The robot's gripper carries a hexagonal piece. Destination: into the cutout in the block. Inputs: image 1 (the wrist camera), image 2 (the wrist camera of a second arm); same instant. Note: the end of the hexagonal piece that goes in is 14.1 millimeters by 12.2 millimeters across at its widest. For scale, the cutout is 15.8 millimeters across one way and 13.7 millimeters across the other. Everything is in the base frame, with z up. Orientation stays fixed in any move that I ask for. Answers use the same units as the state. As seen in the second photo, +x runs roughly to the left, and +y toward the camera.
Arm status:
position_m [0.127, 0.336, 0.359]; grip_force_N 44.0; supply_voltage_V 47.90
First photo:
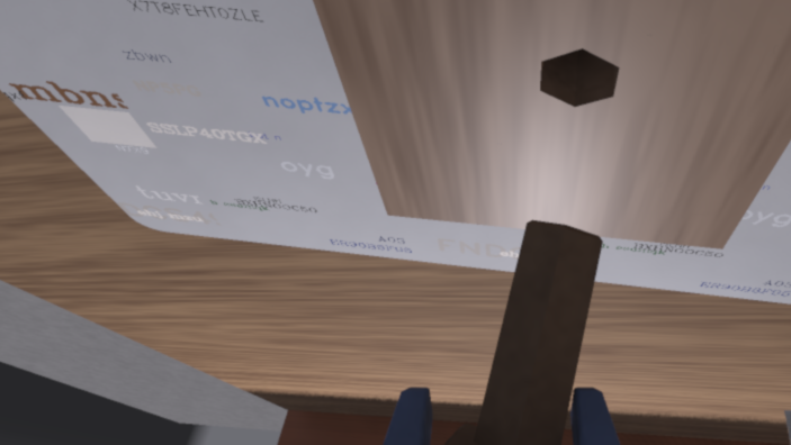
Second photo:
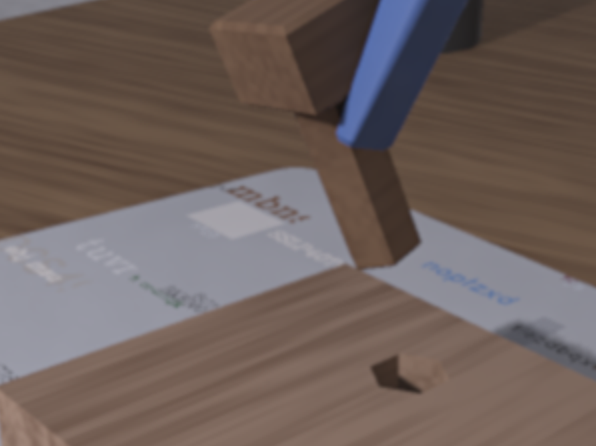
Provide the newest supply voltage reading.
47.90 V

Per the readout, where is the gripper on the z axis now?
0.359 m

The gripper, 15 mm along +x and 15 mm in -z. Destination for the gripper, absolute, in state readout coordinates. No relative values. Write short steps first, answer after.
Now at [0.127, 0.336, 0.359]
Move by [0.015, 0.000, -0.015]
x: 0.127 + 0.015 = 0.142
y: 0.336 + 0.000 = 0.336
z: 0.359 - 0.015 = 0.344
Answer: [0.142, 0.336, 0.344]
